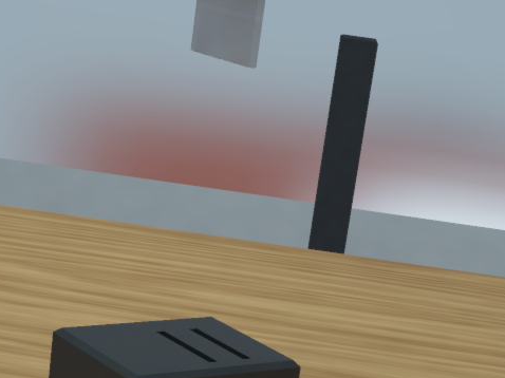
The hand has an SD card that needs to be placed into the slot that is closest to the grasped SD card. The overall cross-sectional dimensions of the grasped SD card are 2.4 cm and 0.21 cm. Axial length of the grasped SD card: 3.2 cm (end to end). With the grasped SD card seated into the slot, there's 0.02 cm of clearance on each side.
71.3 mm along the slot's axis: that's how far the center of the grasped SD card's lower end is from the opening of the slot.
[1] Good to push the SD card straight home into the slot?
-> Yes. It's lined up and straight, so slide it straight in.
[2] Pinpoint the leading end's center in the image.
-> (222, 59)
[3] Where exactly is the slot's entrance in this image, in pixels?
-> (186, 346)
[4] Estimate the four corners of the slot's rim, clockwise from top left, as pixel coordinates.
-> (155, 331), (164, 331), (218, 361), (209, 362)
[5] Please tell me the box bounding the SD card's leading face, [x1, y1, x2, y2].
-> [190, 50, 256, 68]
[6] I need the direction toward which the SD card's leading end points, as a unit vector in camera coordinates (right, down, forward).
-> [-0.13, 0.93, 0.33]
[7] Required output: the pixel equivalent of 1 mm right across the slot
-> 4.0
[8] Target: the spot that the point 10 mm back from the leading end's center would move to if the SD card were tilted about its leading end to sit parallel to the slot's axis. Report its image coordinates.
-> (228, 15)
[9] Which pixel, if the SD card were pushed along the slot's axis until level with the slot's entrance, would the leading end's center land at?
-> (186, 346)
